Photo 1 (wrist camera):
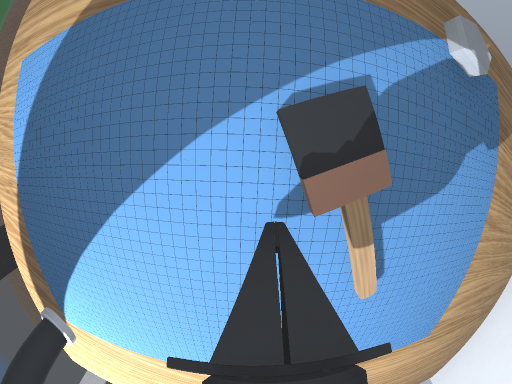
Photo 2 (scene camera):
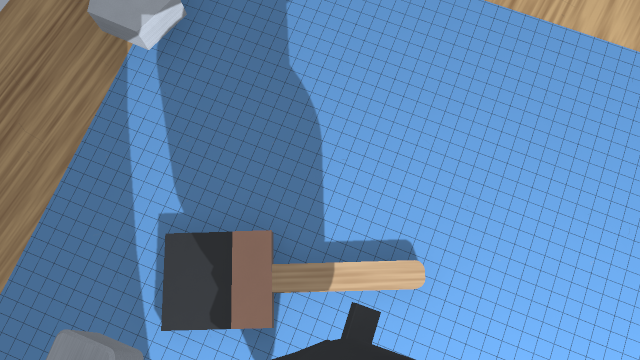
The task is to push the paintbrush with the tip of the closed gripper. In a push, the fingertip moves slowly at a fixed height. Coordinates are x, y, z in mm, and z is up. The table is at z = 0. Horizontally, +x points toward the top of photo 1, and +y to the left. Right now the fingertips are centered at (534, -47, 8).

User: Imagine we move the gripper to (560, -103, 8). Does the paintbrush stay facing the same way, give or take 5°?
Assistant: Yes

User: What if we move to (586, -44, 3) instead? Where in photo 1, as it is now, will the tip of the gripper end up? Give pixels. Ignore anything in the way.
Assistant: (269, 145)
